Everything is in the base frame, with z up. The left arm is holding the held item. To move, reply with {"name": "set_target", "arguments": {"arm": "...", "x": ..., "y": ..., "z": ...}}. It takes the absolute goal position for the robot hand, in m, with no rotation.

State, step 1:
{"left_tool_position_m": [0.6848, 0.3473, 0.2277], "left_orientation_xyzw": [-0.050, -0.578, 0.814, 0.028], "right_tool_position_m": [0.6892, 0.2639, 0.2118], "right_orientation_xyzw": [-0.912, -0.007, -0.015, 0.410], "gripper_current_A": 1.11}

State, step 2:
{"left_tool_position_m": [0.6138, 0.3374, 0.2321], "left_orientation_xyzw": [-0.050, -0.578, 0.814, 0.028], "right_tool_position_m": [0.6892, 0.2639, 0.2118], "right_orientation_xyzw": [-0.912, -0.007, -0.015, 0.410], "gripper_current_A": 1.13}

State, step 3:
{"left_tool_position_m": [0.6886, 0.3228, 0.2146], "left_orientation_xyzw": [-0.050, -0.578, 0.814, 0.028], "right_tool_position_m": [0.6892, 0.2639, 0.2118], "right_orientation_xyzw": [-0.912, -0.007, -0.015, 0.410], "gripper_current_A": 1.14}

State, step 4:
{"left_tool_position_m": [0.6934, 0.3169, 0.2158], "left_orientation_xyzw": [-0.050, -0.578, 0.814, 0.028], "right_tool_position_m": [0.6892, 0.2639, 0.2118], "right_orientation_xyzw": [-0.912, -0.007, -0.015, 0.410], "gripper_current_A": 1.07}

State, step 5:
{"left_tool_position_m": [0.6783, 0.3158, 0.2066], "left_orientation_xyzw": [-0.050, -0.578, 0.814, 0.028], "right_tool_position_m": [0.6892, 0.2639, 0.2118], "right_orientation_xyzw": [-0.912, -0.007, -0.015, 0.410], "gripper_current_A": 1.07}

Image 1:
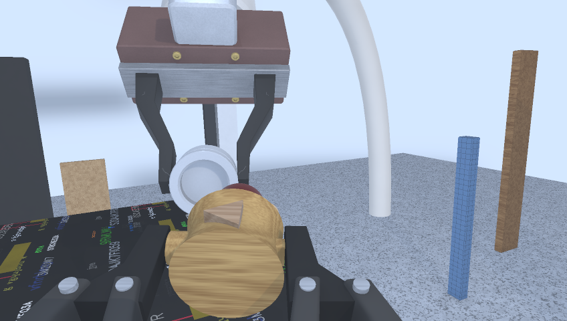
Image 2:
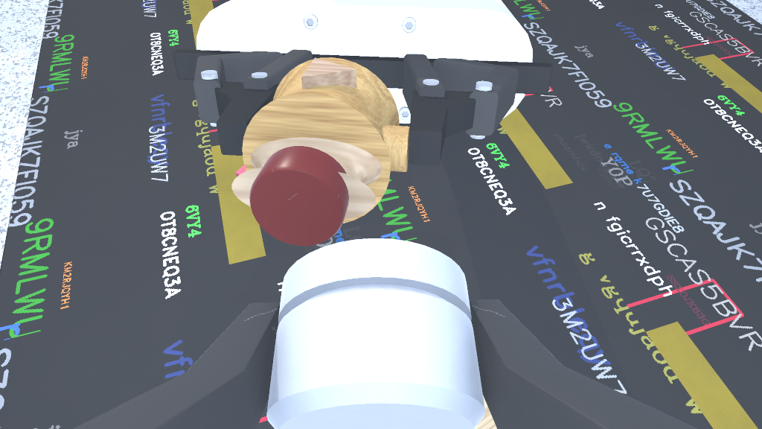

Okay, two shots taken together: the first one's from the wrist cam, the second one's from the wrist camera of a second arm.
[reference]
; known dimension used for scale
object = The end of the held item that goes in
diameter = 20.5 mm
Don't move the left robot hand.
{"name": "set_target", "arguments": {"arm": "left", "x": 0.6783, "y": 0.3158, "z": 0.2066}}
